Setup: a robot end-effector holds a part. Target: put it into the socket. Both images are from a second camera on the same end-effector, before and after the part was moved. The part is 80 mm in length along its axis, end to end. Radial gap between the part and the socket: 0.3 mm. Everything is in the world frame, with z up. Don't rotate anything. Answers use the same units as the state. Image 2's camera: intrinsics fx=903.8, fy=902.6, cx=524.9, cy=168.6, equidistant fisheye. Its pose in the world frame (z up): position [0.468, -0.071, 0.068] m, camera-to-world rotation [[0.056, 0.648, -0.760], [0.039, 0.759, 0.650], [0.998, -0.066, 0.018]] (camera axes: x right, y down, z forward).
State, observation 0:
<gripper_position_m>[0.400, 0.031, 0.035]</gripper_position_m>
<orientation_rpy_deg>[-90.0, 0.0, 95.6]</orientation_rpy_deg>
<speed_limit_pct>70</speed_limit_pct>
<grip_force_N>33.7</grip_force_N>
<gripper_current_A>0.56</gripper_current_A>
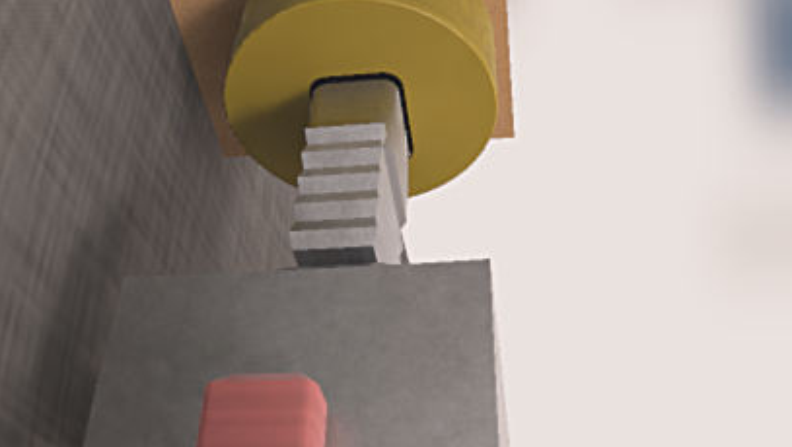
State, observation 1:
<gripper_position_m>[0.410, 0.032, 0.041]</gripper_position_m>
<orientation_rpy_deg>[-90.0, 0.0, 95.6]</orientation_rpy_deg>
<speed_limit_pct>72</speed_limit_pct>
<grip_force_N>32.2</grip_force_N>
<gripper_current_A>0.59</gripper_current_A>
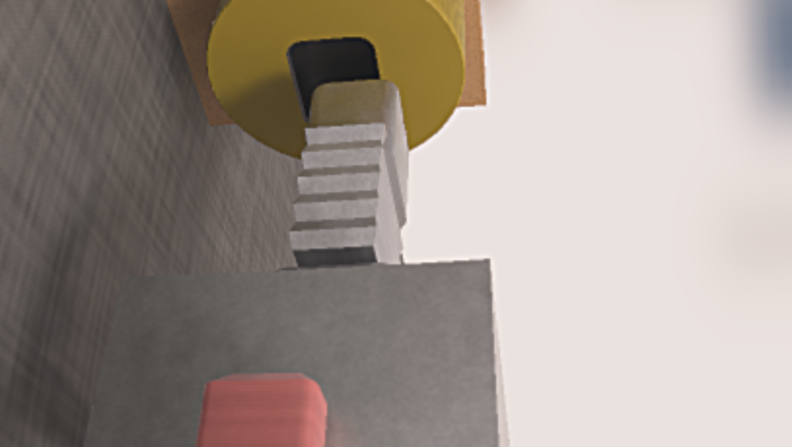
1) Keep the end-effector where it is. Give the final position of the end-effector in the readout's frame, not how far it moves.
[0.410, 0.032, 0.041]
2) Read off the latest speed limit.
72%
